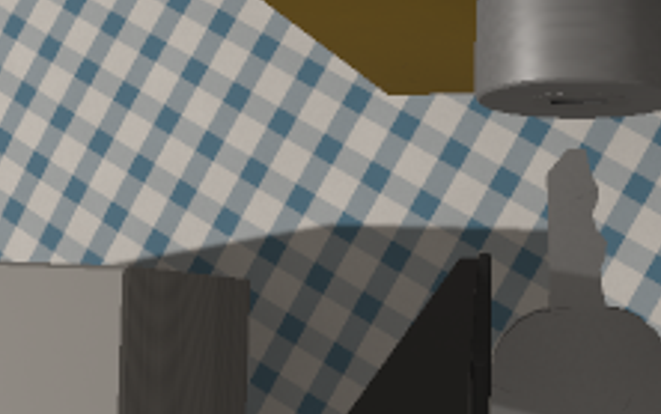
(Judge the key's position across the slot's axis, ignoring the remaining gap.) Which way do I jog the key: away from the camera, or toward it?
away

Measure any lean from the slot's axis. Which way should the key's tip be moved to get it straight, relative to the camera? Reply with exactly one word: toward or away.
away

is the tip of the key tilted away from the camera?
no

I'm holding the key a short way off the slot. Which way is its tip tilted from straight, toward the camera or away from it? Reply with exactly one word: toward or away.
toward
